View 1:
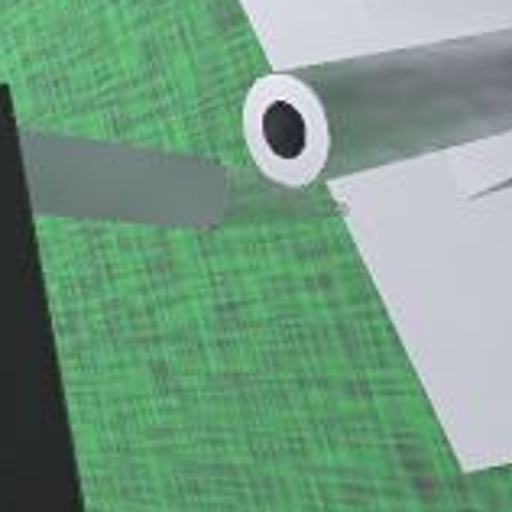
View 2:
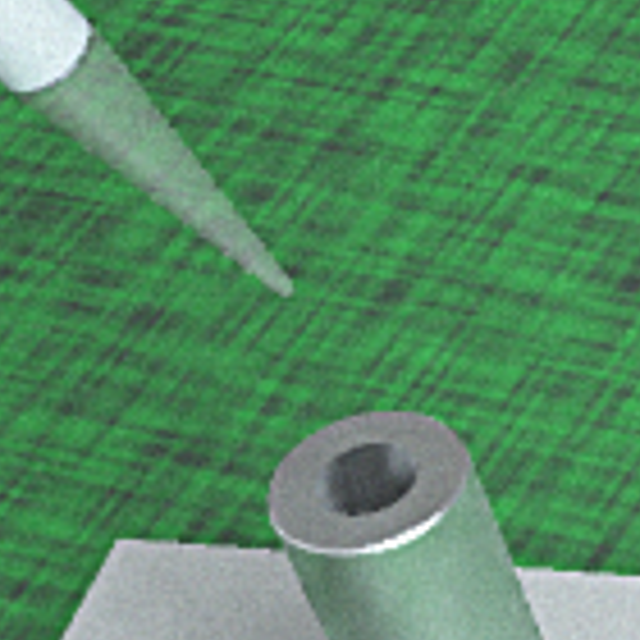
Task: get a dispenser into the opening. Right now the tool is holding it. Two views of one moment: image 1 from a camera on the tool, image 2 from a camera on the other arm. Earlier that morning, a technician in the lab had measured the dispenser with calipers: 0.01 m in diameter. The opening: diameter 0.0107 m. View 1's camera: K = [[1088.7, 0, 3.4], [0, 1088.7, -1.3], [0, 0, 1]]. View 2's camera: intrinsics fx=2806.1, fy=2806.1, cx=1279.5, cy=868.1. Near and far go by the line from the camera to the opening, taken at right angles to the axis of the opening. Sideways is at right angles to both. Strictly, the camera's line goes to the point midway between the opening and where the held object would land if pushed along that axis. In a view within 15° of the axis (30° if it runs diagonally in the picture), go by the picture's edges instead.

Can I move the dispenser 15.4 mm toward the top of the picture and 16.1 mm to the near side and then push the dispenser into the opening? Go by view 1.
Not yet. That move goes the wrong way. Swing the dispenser's rear end 13 degrees toward the bottom of the picture and 13 degrees to the far side, pivoting on its leading end. Move the dispenser 15.4 mm toward the top of the picture and 16.1 mm to the far side. Then slide it straight in.
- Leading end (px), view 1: [343, 210]
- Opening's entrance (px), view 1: [284, 130]
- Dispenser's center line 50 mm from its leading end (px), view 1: [135, 184]
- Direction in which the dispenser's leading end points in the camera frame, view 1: [0.75, 0.19, 0.64]
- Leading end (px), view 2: [286, 290]
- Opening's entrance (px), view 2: [366, 478]
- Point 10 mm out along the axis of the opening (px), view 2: [335, 407]
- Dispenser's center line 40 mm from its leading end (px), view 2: [16, 23]
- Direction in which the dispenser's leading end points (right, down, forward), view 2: [0.35, 0.46, 0.82]
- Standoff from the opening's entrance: 8.7 mm
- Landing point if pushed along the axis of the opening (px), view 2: [314, 352]
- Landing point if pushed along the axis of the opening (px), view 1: [379, 200]
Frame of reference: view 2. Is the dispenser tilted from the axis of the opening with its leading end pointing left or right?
Right
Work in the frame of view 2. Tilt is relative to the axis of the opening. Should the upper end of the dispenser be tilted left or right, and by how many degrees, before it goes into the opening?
Right, 19 degrees
